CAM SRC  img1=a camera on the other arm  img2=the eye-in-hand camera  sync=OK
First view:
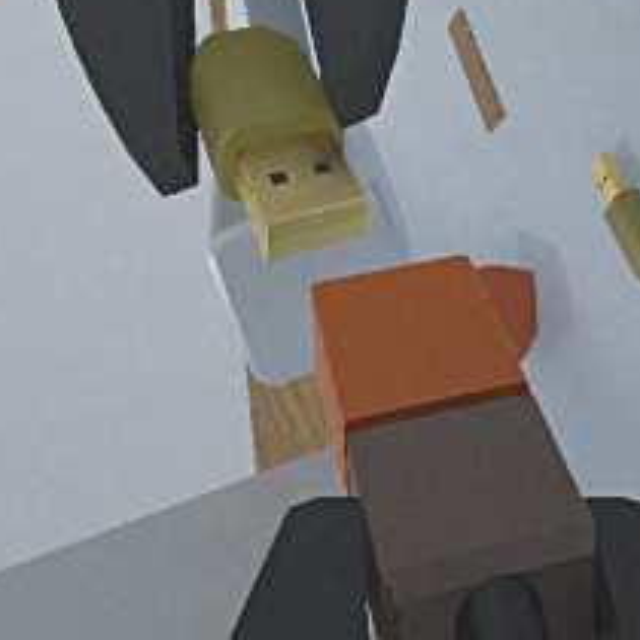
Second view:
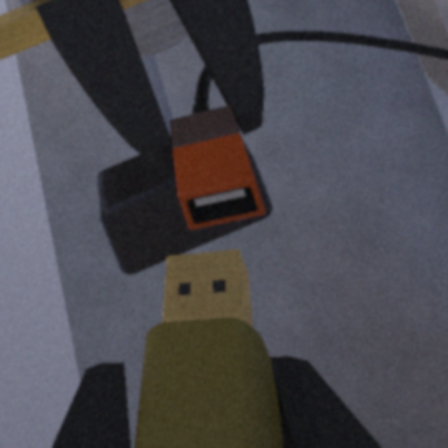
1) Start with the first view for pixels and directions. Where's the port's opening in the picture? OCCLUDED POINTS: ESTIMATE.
(391, 305)
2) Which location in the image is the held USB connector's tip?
(318, 230)
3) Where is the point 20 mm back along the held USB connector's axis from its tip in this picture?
(264, 113)
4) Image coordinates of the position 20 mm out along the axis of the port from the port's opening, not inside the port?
(341, 156)
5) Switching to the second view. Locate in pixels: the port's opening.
(221, 205)
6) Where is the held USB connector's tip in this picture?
(206, 263)
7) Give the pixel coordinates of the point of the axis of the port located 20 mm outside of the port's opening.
(246, 314)
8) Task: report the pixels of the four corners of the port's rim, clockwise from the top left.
(185, 199), (250, 185), (259, 211), (193, 224)
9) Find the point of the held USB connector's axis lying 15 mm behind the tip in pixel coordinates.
(207, 376)
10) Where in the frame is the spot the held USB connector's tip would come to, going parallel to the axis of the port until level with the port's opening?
(195, 192)
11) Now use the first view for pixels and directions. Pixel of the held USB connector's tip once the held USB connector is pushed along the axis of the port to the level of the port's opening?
(351, 353)
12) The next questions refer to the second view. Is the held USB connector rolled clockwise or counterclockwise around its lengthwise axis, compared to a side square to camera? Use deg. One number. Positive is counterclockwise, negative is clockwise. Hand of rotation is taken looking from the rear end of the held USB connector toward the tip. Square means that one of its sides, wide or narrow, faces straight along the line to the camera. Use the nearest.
19
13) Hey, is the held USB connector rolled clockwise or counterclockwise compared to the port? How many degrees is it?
Counterclockwise, 3°
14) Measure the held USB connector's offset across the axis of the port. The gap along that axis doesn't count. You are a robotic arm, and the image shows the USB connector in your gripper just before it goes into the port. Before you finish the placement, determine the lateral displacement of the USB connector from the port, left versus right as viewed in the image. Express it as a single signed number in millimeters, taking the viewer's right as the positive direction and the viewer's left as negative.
-4.5 mm
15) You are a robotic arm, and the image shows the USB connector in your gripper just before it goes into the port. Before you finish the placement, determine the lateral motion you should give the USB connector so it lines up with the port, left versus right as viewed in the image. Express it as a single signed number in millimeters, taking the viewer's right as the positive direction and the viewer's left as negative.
+4.5 mm
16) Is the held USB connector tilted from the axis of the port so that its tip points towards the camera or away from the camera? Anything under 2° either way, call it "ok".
Towards
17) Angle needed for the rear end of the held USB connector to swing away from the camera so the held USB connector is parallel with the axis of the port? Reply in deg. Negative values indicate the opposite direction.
-3
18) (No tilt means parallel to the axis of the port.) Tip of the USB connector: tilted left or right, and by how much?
Right by 8°
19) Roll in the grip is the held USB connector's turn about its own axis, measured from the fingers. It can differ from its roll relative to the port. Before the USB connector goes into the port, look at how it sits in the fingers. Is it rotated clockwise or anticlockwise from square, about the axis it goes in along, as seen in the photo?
It's rotated anticlockwise from square.
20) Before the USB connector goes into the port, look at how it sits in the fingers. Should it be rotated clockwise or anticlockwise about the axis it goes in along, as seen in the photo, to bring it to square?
It should be rotated clockwise.
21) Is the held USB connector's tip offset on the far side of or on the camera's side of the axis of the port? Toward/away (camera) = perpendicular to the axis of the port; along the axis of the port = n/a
Camera's side
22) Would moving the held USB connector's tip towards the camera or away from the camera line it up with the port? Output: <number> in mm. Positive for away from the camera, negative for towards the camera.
3.1
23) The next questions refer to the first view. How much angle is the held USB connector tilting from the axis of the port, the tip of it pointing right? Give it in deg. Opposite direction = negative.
8
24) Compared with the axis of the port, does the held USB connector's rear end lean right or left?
Left
